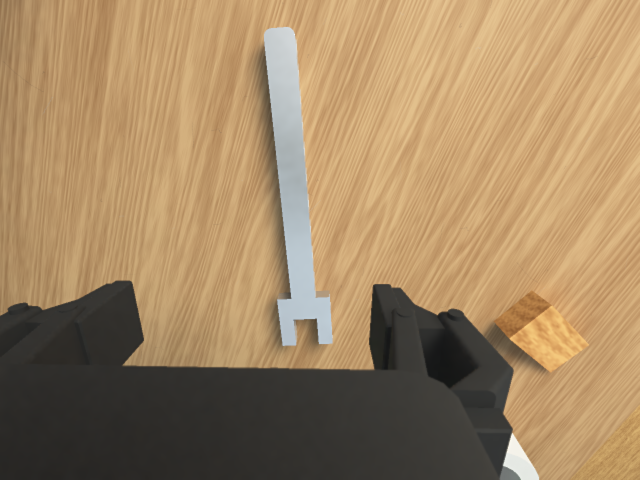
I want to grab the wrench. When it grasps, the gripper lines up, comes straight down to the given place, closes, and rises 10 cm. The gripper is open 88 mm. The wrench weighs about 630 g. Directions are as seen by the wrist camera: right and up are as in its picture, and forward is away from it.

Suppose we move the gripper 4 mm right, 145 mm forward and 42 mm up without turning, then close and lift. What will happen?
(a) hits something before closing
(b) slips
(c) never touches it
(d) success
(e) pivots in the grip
d

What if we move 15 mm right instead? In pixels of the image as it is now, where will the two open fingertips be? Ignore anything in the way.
(179, 311) and (411, 314)

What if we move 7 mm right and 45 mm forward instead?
(201, 291) and (369, 294)
